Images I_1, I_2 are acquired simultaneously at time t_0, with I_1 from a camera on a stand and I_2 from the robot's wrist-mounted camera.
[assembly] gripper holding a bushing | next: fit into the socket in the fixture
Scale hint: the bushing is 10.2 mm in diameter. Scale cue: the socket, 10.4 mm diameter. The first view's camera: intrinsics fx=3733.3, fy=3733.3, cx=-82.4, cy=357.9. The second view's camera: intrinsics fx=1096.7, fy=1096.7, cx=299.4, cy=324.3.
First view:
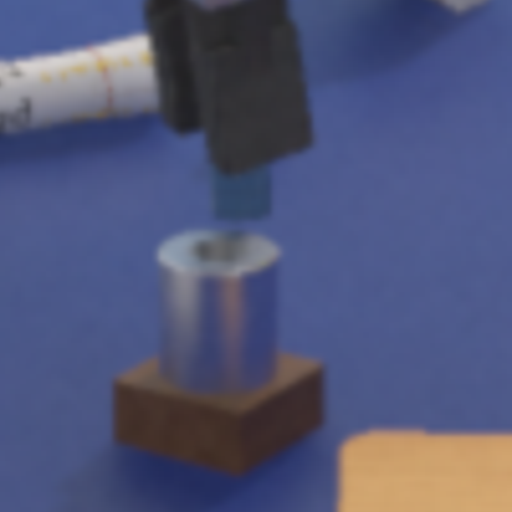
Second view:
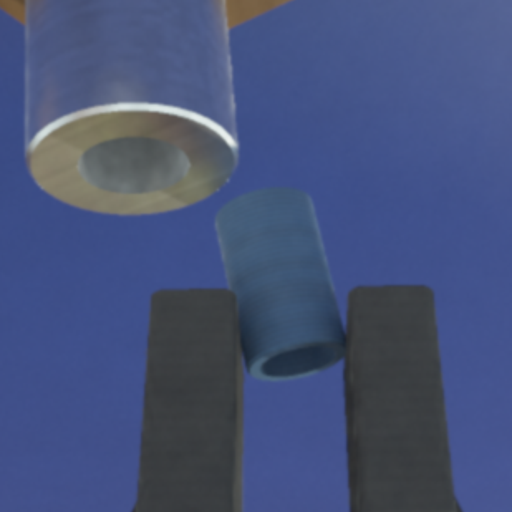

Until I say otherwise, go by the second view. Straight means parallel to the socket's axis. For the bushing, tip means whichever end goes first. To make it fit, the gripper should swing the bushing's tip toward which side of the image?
Right
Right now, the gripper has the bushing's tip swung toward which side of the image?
Left
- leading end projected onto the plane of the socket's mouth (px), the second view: (263, 206)
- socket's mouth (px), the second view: (133, 166)
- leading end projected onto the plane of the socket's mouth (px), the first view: (241, 218)
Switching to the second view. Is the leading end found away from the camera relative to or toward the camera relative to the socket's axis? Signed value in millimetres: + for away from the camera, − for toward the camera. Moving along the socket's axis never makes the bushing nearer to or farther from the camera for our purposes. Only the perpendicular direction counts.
+9
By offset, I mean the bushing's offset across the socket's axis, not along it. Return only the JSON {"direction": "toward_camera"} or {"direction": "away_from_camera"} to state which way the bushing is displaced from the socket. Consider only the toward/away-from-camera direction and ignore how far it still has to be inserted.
{"direction": "away_from_camera"}
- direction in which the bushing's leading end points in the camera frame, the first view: [0.07, 0.96, 0.27]
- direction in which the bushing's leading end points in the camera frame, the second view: [-0.21, -0.91, 0.36]
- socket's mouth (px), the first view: (218, 250)
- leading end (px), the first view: (241, 214)
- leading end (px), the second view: (263, 212)
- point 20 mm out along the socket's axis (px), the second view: (142, 365)
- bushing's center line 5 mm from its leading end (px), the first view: (240, 185)
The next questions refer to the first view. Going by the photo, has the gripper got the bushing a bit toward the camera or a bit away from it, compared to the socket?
A bit away from the camera, 15 mm.
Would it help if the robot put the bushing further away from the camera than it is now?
No
